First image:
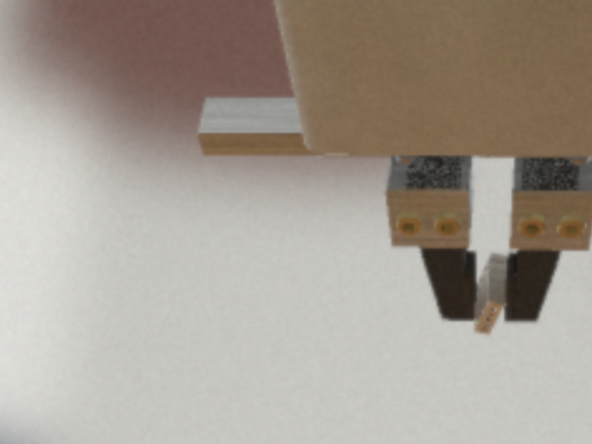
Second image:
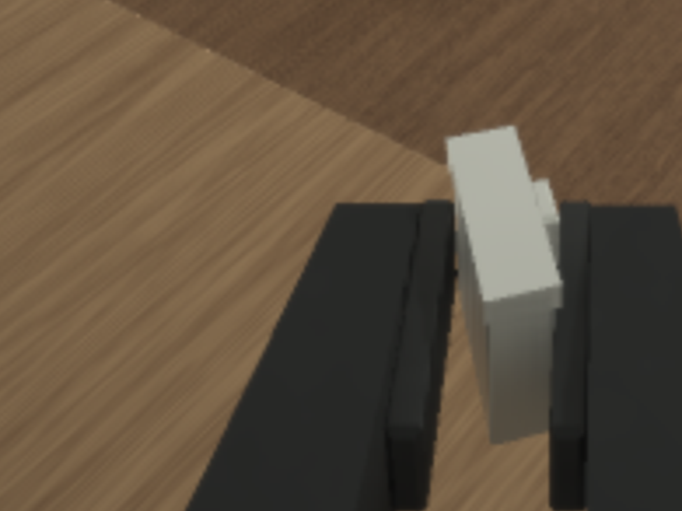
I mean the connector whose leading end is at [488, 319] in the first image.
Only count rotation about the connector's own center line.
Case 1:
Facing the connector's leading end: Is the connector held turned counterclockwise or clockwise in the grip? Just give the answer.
Clockwise
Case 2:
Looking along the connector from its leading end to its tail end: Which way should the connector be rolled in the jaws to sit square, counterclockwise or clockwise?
Counterclockwise
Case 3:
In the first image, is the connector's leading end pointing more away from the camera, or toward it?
Toward
